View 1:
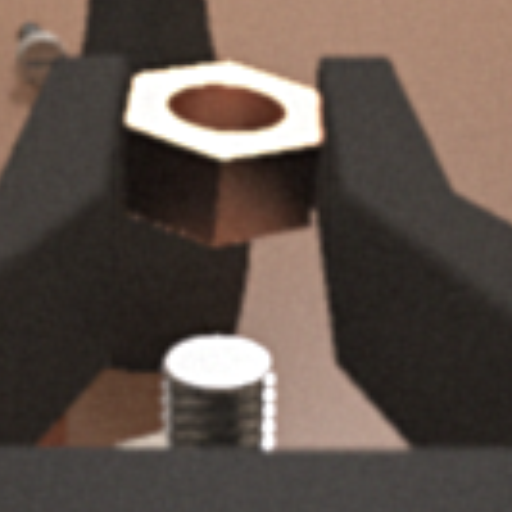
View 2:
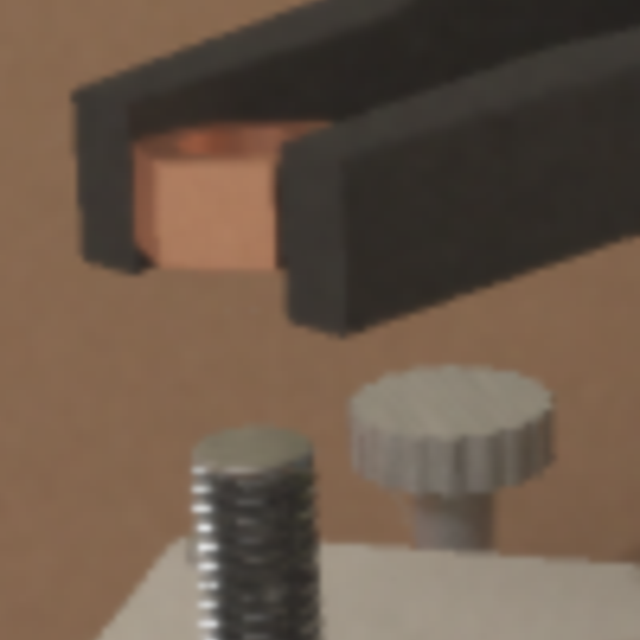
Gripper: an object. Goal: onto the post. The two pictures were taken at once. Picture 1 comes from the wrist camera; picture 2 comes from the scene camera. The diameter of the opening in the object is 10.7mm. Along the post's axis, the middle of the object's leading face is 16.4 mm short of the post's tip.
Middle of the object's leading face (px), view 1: [217, 196]
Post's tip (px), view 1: [217, 360]
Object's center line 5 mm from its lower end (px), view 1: [222, 144]
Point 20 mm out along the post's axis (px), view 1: [218, 154]
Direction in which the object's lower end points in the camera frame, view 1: [-0.08, 0.90, 0.42]
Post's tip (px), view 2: [252, 447]
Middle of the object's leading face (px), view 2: [249, 249]
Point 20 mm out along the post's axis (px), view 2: [240, 207]
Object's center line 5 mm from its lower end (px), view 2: [247, 186]
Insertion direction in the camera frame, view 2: [0.09, 0.93, 0.34]
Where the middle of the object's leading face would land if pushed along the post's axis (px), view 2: [259, 445]
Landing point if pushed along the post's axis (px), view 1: [217, 364]
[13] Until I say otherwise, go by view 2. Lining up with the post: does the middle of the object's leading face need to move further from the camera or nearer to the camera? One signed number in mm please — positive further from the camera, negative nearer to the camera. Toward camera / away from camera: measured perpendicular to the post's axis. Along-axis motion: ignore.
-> -0.4
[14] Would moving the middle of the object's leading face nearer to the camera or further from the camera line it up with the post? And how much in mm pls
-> Nearer, 0.4 mm
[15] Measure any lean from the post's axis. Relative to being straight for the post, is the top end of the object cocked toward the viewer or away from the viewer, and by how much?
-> Away from the viewer, 7°
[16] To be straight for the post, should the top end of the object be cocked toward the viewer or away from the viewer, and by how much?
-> Toward the viewer, 7°
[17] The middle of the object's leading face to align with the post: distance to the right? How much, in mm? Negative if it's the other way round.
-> -0.5
